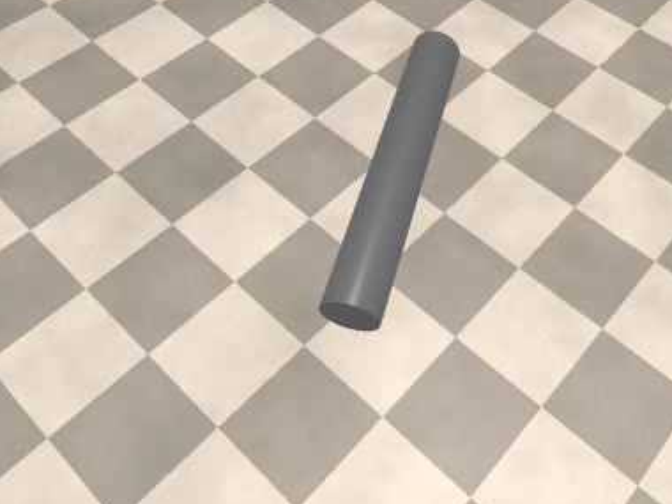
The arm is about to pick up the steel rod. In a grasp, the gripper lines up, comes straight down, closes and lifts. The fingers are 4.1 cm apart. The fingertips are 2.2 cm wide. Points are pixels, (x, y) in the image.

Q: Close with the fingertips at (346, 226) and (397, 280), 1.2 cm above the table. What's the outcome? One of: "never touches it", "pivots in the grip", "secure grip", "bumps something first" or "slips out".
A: bumps something first
